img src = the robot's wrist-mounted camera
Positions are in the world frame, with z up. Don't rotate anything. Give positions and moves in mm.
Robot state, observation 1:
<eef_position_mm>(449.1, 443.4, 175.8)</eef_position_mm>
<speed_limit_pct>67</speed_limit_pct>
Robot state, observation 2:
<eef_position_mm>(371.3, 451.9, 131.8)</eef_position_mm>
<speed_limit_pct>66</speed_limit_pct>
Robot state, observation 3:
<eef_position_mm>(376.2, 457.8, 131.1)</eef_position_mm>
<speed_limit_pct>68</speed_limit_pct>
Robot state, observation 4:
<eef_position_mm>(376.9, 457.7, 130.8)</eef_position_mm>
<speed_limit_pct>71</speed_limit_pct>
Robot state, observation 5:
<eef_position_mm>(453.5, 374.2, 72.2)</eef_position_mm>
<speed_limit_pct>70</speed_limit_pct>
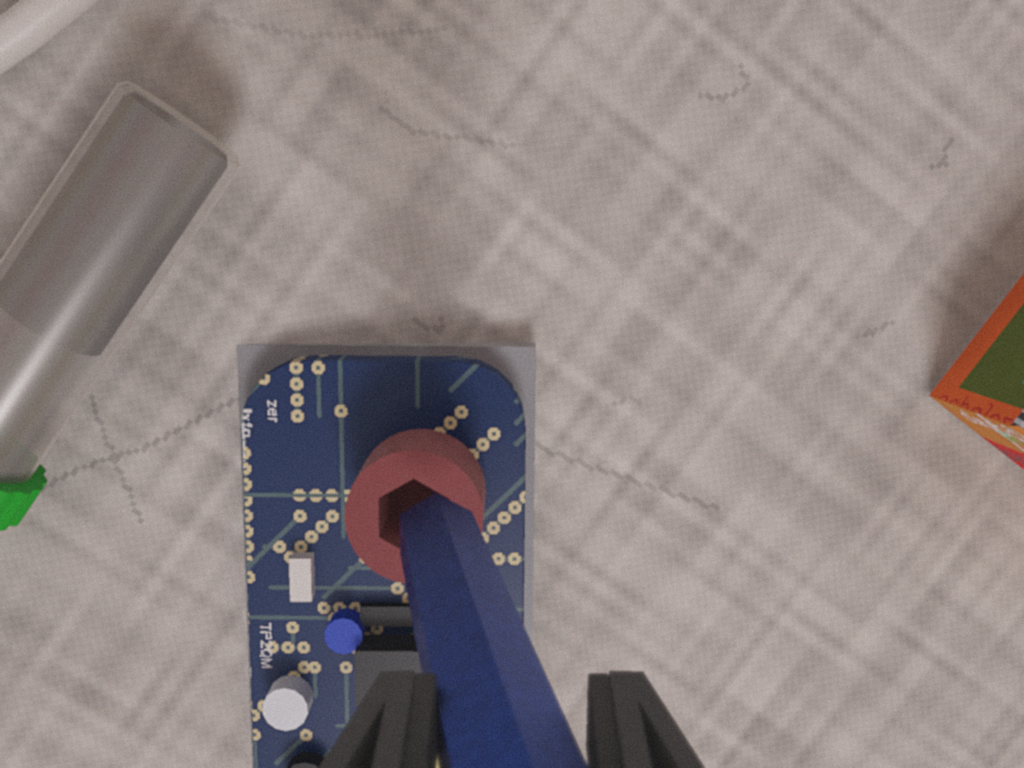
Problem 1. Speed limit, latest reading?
70%
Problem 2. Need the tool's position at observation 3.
(376.2, 457.8, 131.1)
